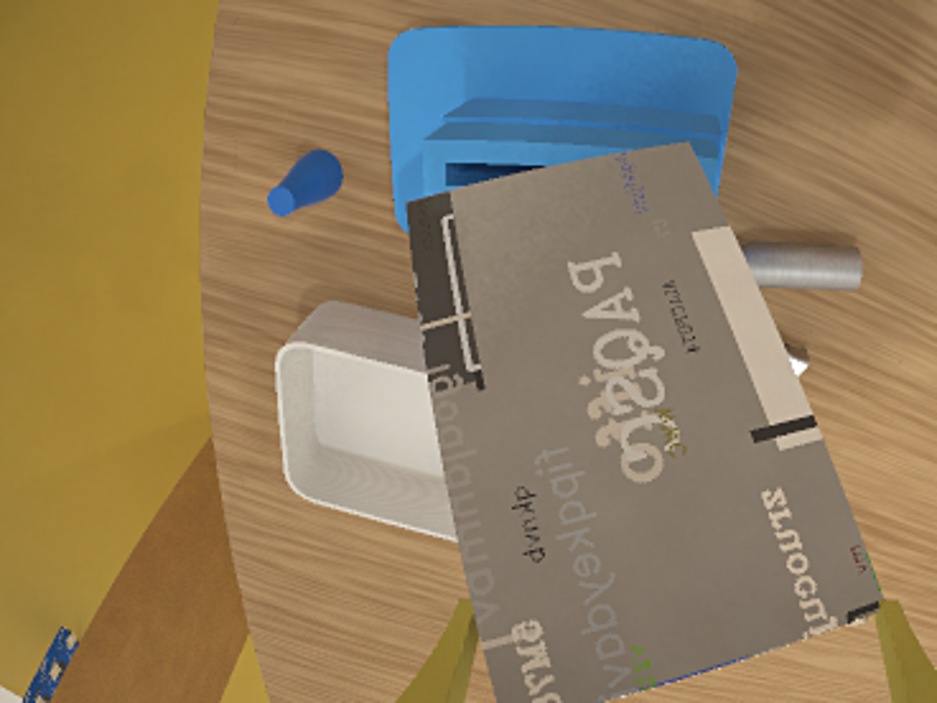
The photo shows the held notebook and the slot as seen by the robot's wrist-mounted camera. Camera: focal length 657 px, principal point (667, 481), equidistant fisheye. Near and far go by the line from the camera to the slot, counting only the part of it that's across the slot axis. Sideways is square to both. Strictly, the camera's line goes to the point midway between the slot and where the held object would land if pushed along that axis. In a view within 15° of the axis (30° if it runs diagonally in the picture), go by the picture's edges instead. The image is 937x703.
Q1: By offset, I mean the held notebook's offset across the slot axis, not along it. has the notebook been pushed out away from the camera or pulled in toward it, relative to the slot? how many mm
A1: pulled in toward the camera, 7.9 mm
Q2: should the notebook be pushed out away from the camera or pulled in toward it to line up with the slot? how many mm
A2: pushed out away from the camera, 7.9 mm
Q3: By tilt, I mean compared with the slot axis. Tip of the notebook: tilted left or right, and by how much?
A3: Left by 31°
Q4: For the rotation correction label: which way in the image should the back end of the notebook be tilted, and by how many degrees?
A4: Left, 31°
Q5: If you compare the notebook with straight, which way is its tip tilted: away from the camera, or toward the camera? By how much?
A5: Toward the camera, 14 degrees
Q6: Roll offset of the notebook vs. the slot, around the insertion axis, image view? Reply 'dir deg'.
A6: ccw 7
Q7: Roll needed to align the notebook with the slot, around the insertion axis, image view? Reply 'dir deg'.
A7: cw 7
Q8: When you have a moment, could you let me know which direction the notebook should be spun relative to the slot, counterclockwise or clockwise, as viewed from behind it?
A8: Clockwise
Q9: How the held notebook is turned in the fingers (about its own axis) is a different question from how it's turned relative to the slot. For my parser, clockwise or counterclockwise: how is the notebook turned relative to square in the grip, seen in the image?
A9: clockwise
